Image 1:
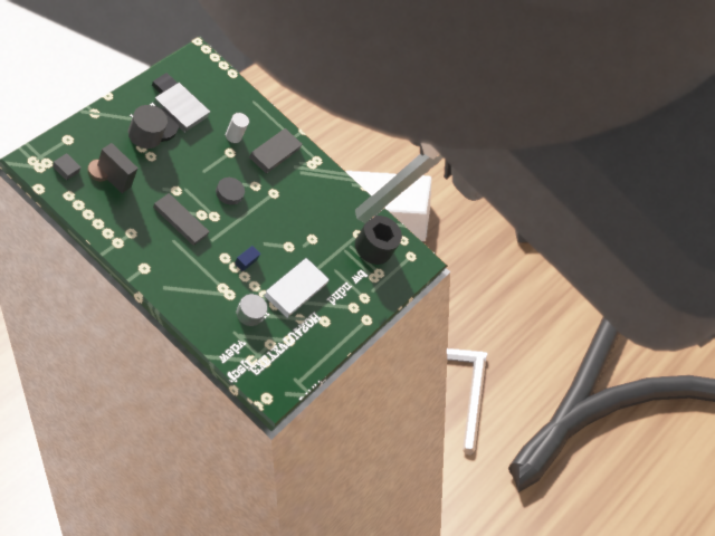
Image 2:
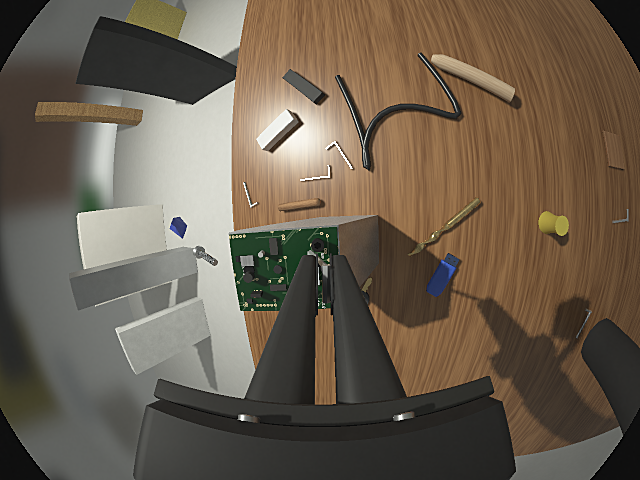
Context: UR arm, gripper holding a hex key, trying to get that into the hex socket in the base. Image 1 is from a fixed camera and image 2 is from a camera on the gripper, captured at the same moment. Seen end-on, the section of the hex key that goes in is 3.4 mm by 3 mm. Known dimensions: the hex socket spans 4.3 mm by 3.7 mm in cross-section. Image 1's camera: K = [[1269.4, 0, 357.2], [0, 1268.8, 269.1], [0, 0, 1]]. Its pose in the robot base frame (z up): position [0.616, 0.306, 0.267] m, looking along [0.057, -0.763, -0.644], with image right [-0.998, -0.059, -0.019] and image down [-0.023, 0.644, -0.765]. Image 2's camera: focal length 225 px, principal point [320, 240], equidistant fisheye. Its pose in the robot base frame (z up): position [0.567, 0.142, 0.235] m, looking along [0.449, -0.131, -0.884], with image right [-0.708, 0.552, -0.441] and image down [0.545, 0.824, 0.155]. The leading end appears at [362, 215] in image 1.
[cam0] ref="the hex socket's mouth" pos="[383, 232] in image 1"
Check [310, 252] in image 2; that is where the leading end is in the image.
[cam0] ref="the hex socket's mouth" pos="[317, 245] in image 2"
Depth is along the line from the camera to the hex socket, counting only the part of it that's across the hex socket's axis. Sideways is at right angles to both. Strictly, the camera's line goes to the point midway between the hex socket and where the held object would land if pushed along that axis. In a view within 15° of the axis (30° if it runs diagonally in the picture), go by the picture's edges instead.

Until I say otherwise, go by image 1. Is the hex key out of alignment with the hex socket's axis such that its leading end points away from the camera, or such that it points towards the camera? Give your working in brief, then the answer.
Leading end at [362, 215]
20 mm back along its center line: [422, 164]
If it were straight, that would be at [404, 147]
The difference has a component of 3.2 px towards the camera
At about 4.44 px/mm, that's 3.2 / 4.44 = 0.7 mm
Its back end leans asin(0.7 / 20) = 2° that way, so its leading end points away from the camera
Answer: away
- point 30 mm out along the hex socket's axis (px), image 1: [449, 131]
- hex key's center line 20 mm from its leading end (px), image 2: [317, 260]
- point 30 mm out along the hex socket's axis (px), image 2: [317, 257]
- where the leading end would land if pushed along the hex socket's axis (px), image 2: [310, 251]
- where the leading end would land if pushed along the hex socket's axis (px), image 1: [356, 225]
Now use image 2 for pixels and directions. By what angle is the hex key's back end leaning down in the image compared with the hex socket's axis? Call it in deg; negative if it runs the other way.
-1
